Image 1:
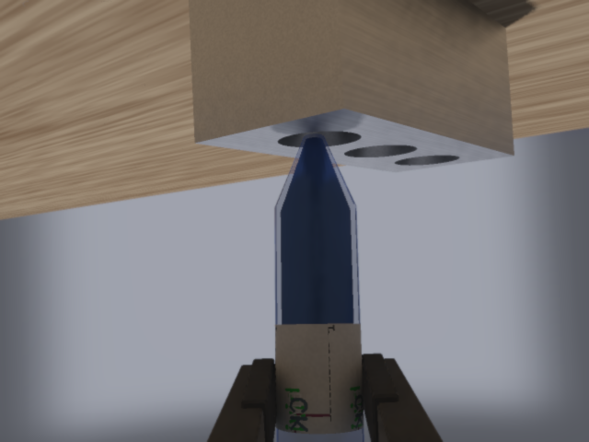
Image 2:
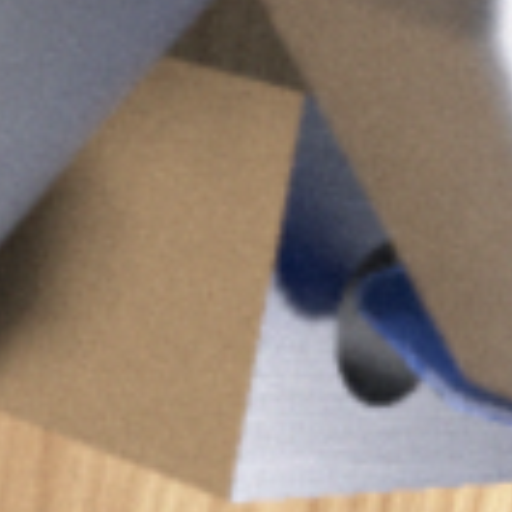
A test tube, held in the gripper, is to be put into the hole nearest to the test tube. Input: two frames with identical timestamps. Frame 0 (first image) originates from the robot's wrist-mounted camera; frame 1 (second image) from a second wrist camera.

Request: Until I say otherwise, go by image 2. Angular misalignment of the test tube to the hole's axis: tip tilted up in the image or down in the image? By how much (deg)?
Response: Down, 2°

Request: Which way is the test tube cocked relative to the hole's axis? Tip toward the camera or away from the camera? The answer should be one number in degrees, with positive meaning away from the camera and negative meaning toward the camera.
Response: 7

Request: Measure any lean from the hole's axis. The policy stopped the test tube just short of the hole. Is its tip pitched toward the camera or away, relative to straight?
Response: Its tip is pitched away from the camera.

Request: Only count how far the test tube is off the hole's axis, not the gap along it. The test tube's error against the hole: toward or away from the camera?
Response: Toward
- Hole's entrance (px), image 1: [319, 139]
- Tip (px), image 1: [313, 136]
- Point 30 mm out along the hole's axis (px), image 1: [325, 254]
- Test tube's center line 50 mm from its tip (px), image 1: [318, 341]
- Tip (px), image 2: [370, 295]
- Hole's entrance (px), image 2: [395, 322]
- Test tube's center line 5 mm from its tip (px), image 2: [400, 304]
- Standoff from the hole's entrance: 0.5 mm
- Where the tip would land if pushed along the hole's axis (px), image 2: [367, 294]
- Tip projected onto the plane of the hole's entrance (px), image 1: [313, 135]

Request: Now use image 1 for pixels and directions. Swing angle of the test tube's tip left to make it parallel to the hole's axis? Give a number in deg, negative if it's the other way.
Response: 2

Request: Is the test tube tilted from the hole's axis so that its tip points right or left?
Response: Right

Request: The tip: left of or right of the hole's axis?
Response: Left

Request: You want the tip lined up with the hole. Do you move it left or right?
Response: Right
